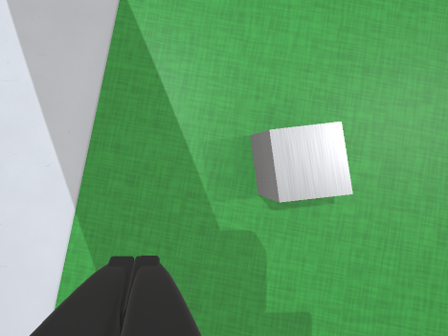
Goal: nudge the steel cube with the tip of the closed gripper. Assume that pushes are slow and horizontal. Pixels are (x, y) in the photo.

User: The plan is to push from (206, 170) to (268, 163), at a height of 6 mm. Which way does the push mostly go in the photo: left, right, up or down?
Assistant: right

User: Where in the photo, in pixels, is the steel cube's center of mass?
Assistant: (295, 161)

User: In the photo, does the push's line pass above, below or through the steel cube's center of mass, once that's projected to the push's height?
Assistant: Through it

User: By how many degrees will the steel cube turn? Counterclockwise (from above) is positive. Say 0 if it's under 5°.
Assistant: 0
